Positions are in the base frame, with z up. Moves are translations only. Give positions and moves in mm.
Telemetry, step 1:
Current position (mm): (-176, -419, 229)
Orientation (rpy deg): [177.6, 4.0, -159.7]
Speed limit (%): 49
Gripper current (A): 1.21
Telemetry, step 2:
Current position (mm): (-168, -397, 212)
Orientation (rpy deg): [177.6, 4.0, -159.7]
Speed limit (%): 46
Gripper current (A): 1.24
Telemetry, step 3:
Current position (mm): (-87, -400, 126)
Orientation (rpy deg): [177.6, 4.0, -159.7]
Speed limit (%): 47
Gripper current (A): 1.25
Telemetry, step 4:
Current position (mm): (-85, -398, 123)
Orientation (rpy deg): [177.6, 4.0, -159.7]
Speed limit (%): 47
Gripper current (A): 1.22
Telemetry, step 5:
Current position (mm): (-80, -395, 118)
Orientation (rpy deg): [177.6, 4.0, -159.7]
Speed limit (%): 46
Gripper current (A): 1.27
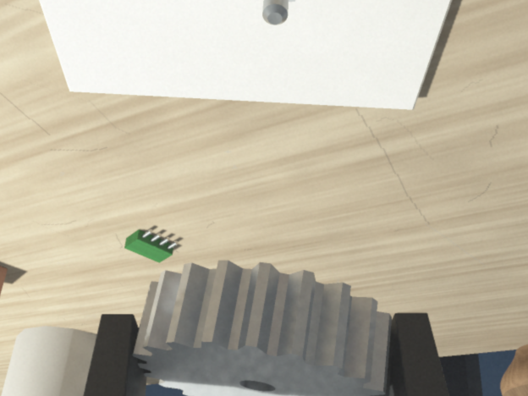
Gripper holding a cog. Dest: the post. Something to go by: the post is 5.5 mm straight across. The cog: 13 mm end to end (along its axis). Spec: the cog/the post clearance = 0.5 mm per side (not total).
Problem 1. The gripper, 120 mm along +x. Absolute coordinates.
(40, -395, 118)
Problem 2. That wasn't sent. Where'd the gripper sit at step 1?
(-176, -419, 229)
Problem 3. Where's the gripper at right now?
(-80, -395, 118)
